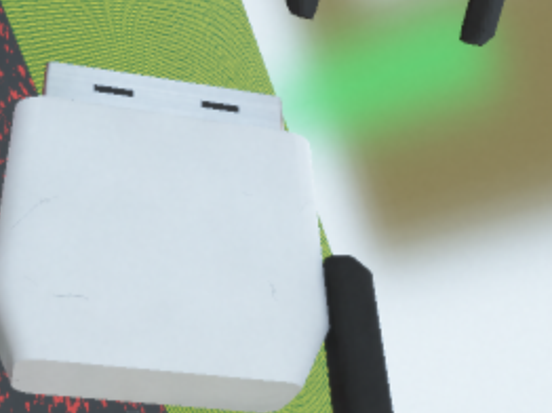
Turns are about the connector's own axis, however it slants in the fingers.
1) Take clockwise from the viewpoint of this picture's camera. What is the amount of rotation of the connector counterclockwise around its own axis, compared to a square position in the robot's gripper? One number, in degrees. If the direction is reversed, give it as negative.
-12

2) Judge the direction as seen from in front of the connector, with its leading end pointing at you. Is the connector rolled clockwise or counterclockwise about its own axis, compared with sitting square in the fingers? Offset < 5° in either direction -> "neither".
counterclockwise
